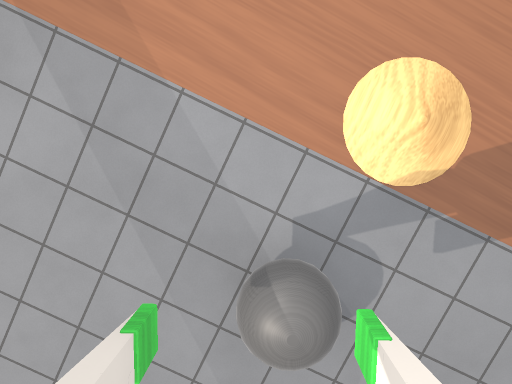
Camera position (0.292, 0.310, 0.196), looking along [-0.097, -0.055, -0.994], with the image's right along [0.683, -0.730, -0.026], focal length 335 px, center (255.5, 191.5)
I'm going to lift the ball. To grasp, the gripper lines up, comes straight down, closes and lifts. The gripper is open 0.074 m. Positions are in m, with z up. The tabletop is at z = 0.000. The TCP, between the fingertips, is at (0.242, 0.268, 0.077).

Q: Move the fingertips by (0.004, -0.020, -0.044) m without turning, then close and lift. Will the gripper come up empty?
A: No.

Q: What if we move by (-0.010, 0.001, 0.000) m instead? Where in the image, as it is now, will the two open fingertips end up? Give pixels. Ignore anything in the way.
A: (137, 343) and (333, 348)

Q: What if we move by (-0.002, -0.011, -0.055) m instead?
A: (202, 291) and (339, 294)

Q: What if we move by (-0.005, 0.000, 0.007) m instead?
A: (143, 345) and (350, 351)

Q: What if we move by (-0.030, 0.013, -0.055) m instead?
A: (136, 298) and (271, 301)

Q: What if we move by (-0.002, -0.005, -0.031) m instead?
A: (185, 303) and (342, 307)

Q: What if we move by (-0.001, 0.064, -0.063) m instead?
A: (106, 194) and (240, 196)

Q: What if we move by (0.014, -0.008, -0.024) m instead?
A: (209, 290) and (376, 294)
